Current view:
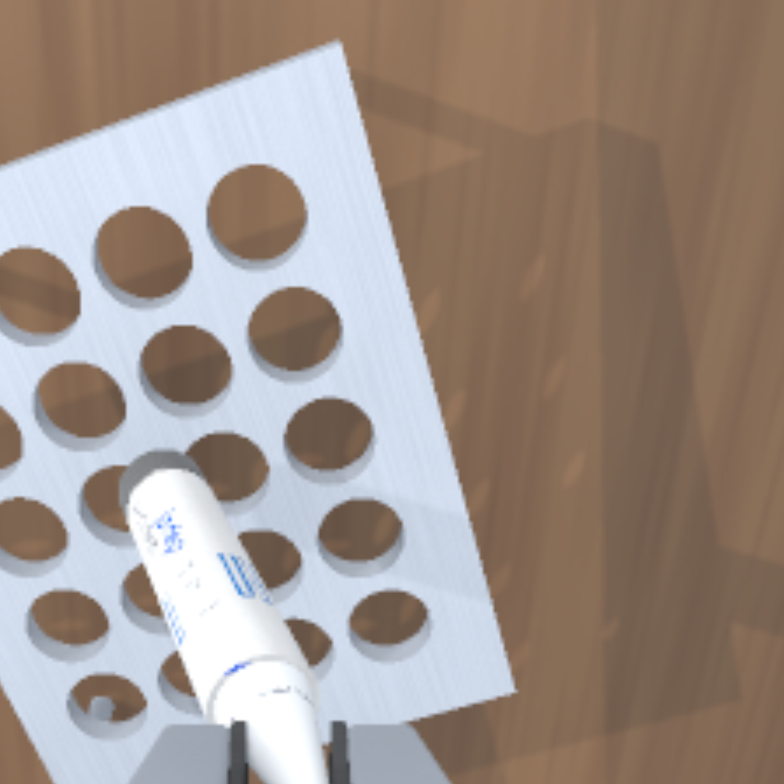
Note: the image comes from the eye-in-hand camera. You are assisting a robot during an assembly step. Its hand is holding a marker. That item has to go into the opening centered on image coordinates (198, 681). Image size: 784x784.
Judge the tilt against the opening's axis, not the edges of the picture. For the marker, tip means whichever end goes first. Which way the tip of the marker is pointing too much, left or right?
It points too much to the left.

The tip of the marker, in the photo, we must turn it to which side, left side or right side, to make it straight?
right

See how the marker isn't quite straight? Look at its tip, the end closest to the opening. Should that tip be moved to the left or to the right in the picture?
Right

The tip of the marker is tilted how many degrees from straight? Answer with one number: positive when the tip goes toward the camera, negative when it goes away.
-2.7°

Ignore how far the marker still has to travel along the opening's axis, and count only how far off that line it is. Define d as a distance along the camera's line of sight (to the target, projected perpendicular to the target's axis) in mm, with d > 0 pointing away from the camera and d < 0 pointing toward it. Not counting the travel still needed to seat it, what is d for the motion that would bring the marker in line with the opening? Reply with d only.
41.6

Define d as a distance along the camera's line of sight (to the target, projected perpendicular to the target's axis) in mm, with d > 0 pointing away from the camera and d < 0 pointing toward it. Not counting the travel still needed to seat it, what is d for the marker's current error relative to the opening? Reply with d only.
-41.6

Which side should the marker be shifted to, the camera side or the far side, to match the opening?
The far side, 41.6 mm.

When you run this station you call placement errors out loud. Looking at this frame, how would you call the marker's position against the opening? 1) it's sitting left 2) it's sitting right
1

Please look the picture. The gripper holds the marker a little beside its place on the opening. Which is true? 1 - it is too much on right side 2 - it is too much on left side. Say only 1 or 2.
2
